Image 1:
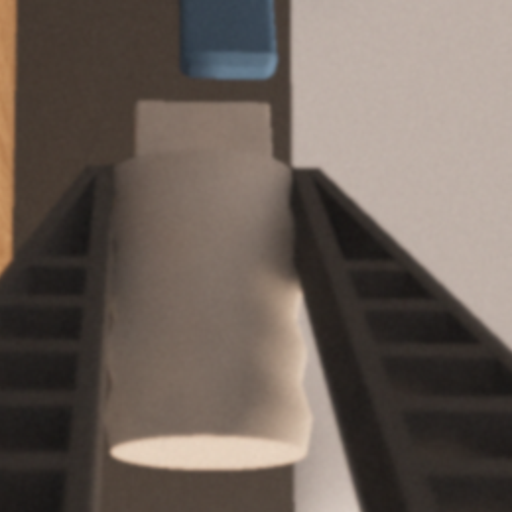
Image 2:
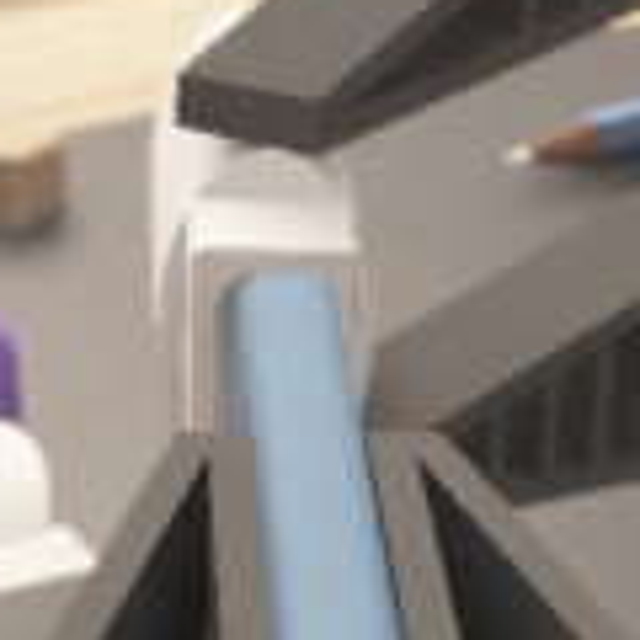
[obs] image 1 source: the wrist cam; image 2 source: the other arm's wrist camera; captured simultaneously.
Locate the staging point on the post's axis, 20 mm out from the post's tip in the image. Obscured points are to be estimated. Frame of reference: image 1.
(232, 183)
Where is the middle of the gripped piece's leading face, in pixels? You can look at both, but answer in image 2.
(270, 389)
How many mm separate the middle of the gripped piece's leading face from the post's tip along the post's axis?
9.2 mm
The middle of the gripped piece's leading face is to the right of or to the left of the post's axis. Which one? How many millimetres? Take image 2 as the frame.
Left, 0.9 mm
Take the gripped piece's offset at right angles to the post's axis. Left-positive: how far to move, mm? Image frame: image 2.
-0.9 mm
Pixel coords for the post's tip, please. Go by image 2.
(282, 378)
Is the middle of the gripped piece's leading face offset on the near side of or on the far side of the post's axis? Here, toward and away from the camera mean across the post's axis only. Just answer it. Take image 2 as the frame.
Far side
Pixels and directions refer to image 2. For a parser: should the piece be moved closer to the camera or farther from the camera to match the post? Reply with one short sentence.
It should be moved closer to the camera.
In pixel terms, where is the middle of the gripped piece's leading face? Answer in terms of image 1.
(200, 122)
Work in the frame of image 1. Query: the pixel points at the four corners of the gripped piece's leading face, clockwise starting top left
(135, 100), (269, 101), (261, 142), (134, 141)
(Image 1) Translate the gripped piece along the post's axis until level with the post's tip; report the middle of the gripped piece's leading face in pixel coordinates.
(198, 73)
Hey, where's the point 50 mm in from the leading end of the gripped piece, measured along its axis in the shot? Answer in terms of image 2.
(242, 157)
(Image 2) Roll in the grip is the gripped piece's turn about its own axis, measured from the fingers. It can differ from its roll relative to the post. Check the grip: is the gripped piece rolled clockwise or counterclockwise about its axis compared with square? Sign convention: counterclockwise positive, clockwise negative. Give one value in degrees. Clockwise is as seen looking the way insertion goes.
0
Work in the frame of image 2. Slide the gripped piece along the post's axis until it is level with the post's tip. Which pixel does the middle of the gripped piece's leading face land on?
(277, 445)
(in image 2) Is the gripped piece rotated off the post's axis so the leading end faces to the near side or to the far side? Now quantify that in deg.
0 deg
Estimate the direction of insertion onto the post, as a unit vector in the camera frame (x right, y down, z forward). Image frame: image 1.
[0.01, -0.86, 0.51]
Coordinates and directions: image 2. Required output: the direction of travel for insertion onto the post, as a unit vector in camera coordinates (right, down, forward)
[0.00, 0.41, -0.91]
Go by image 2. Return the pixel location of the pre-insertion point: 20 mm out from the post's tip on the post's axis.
(268, 268)
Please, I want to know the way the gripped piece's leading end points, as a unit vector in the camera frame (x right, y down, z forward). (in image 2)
[0.00, 0.41, -0.91]
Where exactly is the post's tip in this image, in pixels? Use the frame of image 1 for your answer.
(228, 72)
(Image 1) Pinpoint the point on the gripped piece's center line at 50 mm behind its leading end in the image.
(208, 449)
